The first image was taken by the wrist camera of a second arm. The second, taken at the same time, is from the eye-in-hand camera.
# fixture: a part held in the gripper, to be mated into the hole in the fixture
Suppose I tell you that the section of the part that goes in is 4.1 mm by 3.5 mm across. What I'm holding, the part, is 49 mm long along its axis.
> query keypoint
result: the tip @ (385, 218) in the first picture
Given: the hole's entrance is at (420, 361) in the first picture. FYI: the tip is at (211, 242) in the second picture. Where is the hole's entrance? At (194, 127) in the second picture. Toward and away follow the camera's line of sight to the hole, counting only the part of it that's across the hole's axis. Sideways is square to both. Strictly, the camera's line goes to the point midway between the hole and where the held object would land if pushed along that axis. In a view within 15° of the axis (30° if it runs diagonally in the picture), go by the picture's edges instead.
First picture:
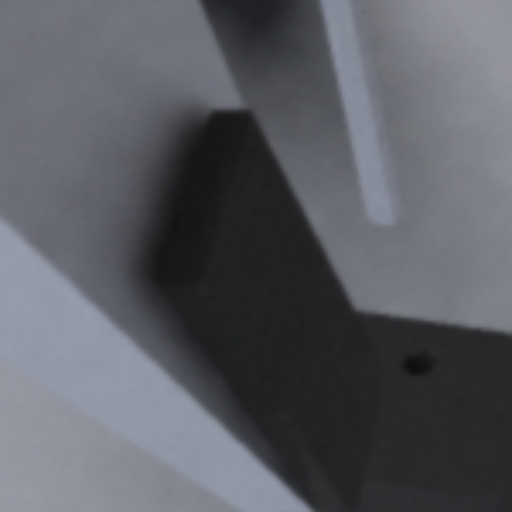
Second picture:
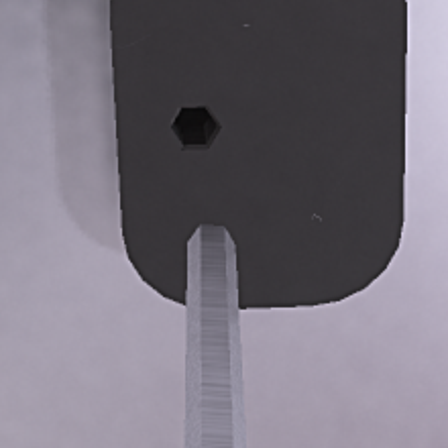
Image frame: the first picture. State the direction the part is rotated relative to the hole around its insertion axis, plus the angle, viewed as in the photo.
clockwise, 5°
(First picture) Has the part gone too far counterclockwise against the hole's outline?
No
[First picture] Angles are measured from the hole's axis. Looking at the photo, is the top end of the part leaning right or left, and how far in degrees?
Right, 3°
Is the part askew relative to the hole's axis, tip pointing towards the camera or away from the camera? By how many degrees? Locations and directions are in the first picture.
towards, 2°
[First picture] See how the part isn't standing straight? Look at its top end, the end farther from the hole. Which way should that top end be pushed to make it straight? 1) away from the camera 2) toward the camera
2
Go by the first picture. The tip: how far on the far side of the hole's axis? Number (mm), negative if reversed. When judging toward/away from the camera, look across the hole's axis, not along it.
-0.5
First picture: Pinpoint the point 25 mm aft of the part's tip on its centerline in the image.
(347, 31)
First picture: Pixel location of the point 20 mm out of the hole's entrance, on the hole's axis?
(388, 247)
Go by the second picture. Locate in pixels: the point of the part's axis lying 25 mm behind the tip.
(215, 425)
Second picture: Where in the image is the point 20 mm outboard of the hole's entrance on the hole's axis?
(206, 222)
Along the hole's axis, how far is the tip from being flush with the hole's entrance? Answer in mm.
24.8 mm
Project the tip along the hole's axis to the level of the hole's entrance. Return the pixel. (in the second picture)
(195, 121)
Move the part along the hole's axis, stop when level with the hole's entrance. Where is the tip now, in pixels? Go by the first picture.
(425, 363)
